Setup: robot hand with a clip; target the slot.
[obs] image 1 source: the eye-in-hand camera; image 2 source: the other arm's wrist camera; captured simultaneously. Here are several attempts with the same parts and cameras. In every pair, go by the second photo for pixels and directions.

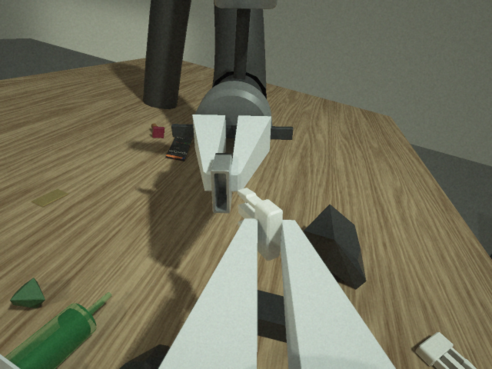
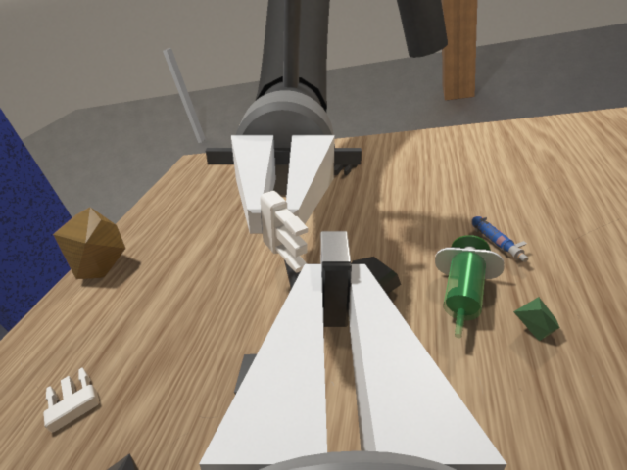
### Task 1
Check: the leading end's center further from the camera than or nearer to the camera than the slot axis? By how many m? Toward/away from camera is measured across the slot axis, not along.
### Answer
0.0022 m further

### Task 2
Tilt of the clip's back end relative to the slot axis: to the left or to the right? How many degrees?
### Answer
32 deg left

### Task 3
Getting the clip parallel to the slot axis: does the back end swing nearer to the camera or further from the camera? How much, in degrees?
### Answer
4 deg further
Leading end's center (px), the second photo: (301, 251)
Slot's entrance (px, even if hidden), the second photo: (333, 261)

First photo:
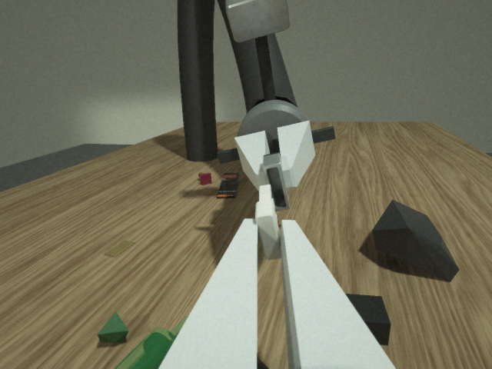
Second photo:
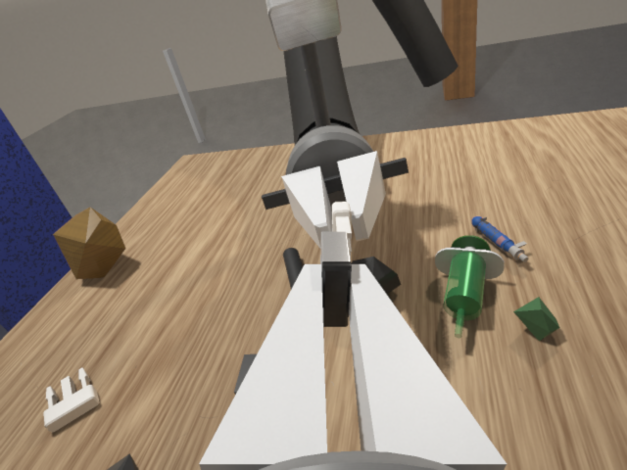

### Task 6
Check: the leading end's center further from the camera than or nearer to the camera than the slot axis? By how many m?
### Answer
0.0050 m further

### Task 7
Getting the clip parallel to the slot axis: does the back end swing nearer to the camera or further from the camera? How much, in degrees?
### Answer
8 deg nearer
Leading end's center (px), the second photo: (344, 257)
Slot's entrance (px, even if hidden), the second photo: (333, 261)

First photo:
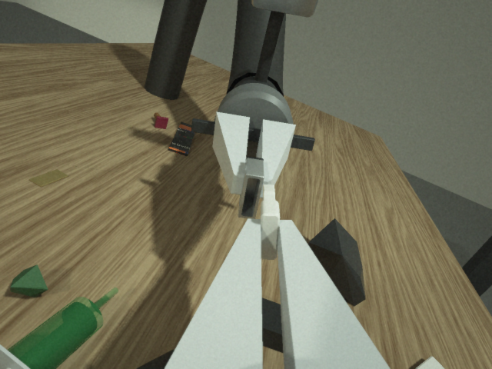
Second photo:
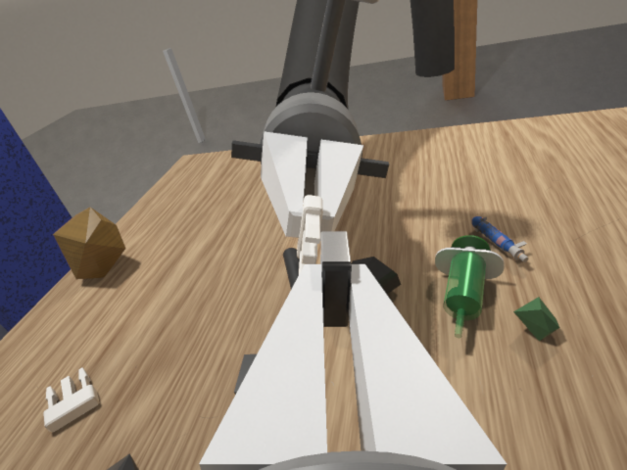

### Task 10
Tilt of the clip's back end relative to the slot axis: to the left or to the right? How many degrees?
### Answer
0 deg

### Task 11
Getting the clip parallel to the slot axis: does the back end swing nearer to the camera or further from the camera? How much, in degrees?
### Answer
0 deg
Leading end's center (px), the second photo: (309, 260)
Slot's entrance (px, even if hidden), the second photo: (333, 261)
